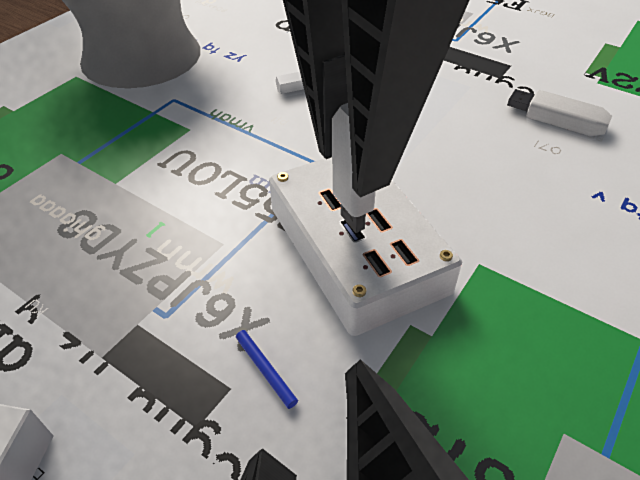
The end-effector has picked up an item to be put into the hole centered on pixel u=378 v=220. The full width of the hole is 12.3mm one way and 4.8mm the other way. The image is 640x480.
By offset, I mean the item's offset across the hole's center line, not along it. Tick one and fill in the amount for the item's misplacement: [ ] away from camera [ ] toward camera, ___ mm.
Toward camera, 7 mm
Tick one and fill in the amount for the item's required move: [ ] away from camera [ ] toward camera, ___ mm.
Away from camera, 7 mm
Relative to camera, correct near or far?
Far
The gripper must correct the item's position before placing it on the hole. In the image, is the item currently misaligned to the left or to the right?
To the left
